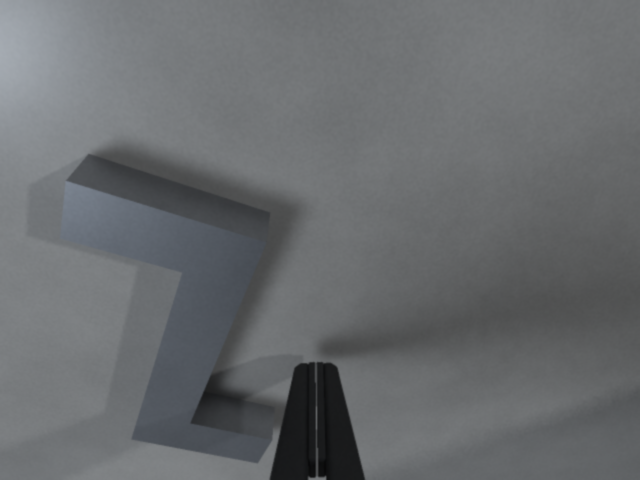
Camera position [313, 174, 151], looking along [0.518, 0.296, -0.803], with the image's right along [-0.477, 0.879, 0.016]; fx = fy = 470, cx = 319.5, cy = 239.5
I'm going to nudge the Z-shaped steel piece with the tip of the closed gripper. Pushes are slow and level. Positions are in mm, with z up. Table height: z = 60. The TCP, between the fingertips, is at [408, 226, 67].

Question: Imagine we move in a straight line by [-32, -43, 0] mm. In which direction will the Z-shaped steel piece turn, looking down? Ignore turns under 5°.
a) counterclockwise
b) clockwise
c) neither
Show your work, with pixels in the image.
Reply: The push goes from [315, 370] to [213, 229].
In the image, it goes mostly up.
The center of mass is at [191, 341].
The push's line passes right of the center of mass.
Pushing up, right of the center of mass, turns it counterclockwise.
Answer: a

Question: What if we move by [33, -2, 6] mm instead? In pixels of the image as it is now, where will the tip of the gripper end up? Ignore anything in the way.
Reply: [259, 447]
